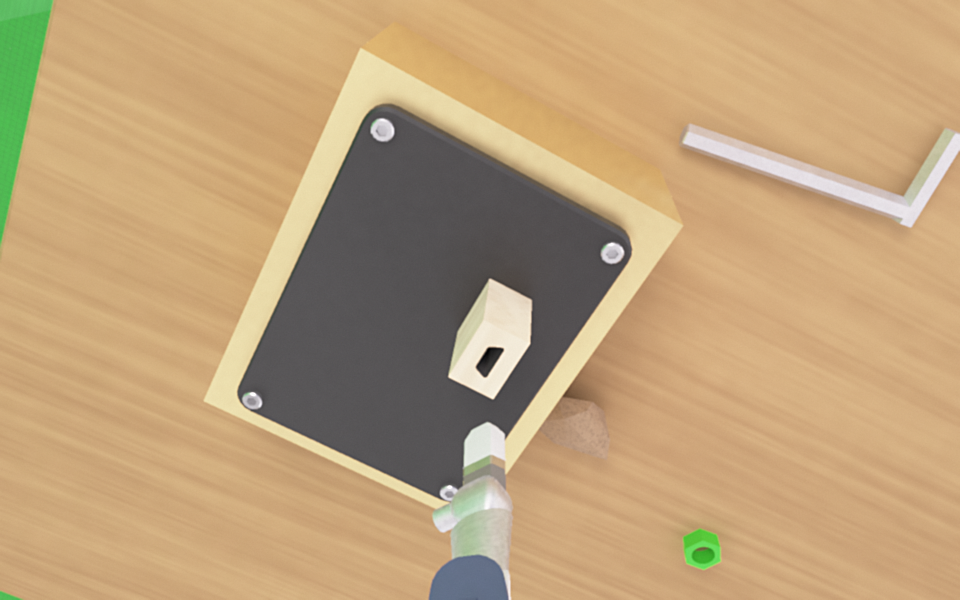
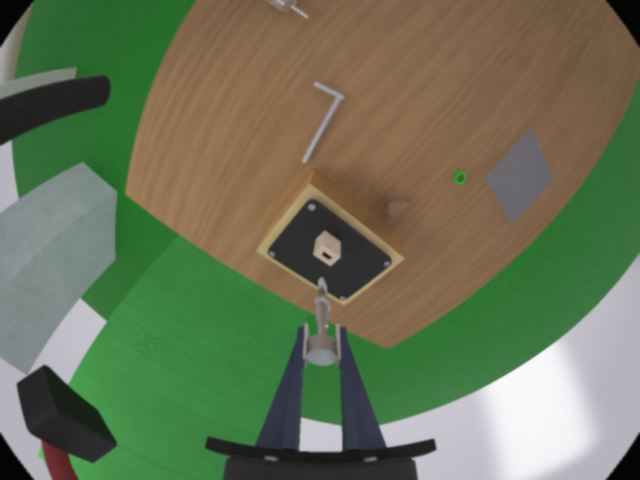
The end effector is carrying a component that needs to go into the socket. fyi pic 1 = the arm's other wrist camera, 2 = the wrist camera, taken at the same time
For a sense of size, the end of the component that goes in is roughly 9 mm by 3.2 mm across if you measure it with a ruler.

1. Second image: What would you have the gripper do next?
Swing the component's tail end 4° left and 4° away from the camera, pivoting on its tip. Roll it 29° counterclockwise, as seen from its tail end. Move the component 1.3 mm right and 0.8 mm away from the camera. Then slide it straight in.

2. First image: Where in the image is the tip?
[482, 429]

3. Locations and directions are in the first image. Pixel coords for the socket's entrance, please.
[488, 360]

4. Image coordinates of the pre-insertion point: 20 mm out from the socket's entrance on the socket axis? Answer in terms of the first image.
[482, 408]

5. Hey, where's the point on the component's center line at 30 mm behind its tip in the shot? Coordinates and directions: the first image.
[481, 542]

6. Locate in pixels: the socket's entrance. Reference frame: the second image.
[326, 255]

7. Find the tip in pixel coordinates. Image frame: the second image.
[322, 280]

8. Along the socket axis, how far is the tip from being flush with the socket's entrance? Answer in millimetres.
29.6 mm

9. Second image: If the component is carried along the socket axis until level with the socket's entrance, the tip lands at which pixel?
[325, 255]

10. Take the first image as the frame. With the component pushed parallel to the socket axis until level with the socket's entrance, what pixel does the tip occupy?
[491, 355]
